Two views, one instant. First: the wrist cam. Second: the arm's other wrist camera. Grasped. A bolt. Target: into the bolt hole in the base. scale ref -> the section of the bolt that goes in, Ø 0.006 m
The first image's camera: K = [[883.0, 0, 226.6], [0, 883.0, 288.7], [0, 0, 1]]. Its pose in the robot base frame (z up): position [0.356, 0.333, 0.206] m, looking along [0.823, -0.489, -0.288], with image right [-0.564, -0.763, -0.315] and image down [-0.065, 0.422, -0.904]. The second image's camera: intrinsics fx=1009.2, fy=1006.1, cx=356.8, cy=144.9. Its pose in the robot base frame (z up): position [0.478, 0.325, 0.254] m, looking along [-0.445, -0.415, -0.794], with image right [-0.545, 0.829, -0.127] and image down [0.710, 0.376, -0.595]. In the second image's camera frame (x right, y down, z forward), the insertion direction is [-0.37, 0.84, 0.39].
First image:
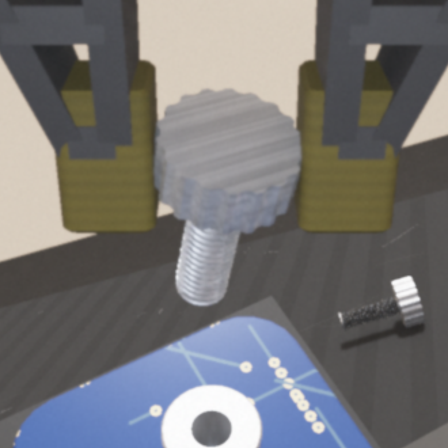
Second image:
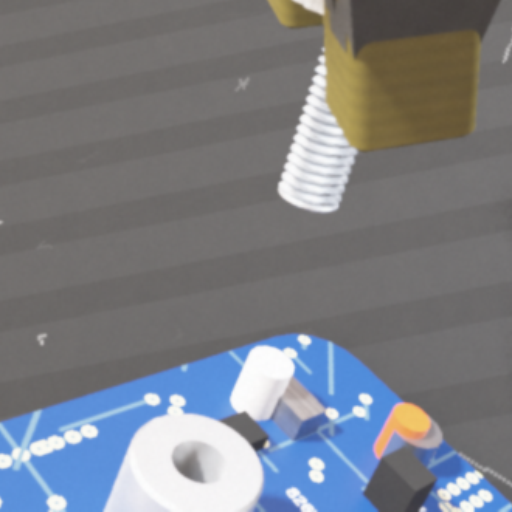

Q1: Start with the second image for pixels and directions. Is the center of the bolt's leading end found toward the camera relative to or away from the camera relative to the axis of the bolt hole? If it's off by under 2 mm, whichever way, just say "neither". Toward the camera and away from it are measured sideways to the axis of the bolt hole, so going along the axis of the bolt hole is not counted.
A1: neither
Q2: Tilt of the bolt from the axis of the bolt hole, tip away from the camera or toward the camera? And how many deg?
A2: toward, 7°
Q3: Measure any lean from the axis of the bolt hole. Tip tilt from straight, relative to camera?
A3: 7° toward the camera.
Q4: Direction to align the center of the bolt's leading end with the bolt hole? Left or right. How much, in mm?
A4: right, 0.5 mm
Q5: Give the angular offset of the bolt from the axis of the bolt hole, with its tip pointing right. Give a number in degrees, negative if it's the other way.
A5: 5
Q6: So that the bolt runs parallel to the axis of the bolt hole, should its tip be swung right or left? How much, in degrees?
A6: left, 5°
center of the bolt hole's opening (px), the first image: [211, 428]
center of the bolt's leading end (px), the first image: [200, 286]
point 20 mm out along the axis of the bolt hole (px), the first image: [209, 358]
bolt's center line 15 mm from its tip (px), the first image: [218, 198]
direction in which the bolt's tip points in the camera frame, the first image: [-0.15, 0.60, 0.79]
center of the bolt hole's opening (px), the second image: [199, 461]
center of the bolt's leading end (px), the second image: [307, 199]
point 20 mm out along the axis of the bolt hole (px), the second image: [262, 316]
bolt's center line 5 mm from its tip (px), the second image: [323, 150]
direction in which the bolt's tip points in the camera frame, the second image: [-0.31, 0.91, 0.27]
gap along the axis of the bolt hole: 34.5 mm
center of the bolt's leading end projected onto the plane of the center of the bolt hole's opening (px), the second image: [192, 466]
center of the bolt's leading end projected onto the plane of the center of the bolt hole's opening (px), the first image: [206, 422]
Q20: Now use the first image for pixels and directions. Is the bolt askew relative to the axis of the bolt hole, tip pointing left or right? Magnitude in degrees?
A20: left, 9°
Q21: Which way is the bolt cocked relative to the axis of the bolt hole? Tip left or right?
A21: left
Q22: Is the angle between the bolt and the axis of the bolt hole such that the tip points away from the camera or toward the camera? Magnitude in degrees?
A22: toward, 1°
